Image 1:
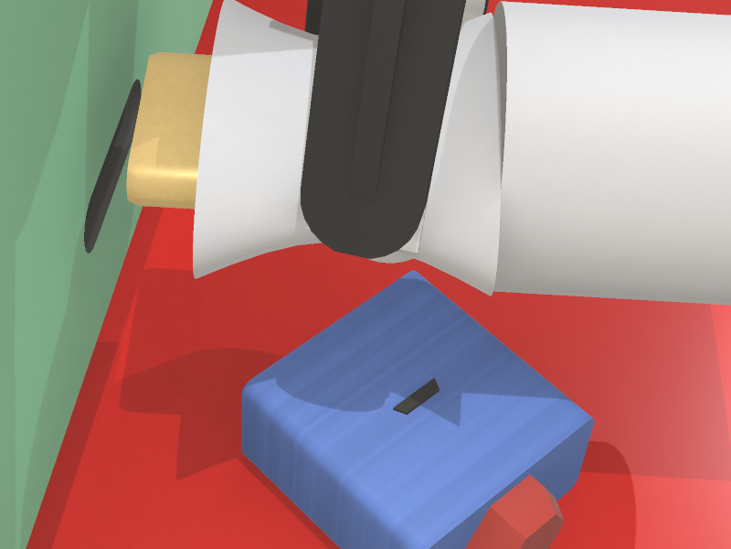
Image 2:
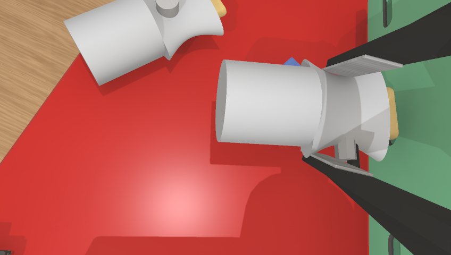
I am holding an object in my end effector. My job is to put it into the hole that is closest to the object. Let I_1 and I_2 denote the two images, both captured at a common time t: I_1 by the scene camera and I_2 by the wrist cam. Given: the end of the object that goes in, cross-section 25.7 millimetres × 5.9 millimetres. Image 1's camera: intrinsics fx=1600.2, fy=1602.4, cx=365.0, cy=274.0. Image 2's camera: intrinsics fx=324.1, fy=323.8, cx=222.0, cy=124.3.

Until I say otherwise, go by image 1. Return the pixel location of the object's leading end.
(140, 125)
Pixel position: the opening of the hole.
(114, 163)
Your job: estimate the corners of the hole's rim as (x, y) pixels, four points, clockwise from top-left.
(137, 77), (140, 113), (88, 254), (85, 219)
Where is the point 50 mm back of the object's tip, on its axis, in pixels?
(544, 149)
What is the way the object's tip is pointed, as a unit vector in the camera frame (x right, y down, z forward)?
[-1.00, -0.06, -0.02]
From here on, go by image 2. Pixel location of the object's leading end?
(392, 113)
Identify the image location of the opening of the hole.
(390, 118)
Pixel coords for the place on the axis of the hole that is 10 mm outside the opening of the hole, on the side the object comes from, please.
(371, 114)
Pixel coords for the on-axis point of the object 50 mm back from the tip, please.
(290, 105)
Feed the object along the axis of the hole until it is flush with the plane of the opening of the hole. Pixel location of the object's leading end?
(399, 114)
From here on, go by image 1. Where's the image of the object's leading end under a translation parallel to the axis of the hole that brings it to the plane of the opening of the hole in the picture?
(111, 121)
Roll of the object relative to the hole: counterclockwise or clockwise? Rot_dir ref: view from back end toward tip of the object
clockwise
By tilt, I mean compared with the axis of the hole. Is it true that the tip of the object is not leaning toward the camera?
No
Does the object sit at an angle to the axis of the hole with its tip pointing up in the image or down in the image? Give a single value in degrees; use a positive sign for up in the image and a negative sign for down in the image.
-5
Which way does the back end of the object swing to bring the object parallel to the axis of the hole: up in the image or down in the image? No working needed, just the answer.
down
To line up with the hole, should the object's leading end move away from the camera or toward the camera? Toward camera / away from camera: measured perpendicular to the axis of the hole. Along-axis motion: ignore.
away
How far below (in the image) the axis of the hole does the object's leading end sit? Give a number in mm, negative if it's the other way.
-5.1
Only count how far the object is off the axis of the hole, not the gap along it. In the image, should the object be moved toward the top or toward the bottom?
Bottom
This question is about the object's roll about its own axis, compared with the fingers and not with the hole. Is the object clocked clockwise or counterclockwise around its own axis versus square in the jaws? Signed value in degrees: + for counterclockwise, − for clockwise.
19
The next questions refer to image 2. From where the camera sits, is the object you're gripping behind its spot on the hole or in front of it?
In front
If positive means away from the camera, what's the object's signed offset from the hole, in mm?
-6.4 mm
